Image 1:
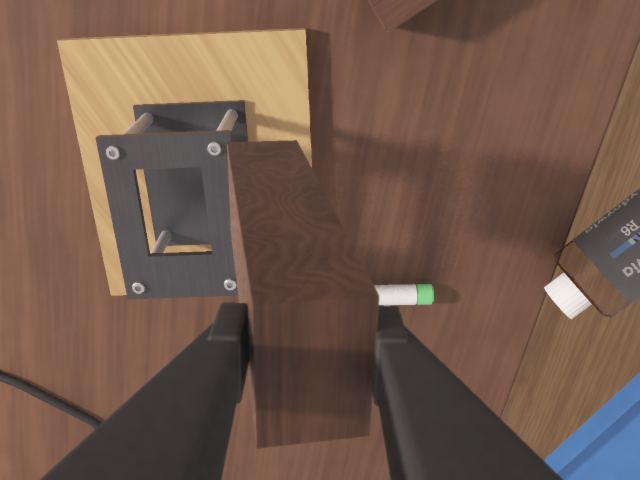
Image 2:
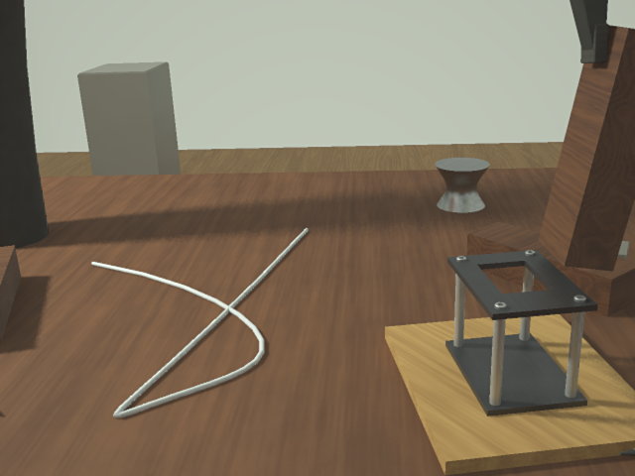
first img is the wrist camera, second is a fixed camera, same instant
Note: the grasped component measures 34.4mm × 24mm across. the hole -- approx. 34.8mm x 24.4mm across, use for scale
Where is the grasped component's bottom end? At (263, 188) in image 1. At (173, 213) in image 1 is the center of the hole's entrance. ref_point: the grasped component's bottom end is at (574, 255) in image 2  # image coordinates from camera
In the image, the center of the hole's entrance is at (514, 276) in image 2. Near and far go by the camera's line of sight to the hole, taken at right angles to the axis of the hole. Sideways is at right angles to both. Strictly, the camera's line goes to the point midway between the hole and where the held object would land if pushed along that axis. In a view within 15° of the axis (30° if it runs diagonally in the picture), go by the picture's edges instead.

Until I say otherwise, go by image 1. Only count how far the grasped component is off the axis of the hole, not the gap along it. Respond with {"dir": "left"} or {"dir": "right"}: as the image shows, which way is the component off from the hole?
{"dir": "right"}
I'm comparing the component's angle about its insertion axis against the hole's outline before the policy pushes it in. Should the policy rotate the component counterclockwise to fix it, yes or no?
Yes.
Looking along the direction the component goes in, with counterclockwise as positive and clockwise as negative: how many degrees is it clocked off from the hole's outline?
-3°
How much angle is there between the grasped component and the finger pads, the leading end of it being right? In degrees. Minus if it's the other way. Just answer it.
-10
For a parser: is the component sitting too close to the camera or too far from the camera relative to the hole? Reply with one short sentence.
It is too close to the camera.
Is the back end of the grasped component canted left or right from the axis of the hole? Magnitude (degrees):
right, 9°
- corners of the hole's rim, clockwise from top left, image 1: (133, 169), (201, 167), (212, 254), (148, 256)
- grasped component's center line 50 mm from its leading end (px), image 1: (280, 249)
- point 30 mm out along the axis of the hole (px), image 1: (154, 249)
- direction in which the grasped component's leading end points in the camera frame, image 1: [-0.17, -0.42, 0.89]
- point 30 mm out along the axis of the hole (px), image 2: (517, 216)
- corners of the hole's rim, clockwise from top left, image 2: (476, 264), (524, 260), (554, 289), (502, 293)
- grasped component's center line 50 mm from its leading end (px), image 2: (601, 155)
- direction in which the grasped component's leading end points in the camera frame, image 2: [-0.13, 0.93, 0.33]
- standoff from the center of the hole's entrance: 3.9 mm
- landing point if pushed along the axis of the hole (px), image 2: (573, 262)
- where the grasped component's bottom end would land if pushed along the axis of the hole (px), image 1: (263, 184)
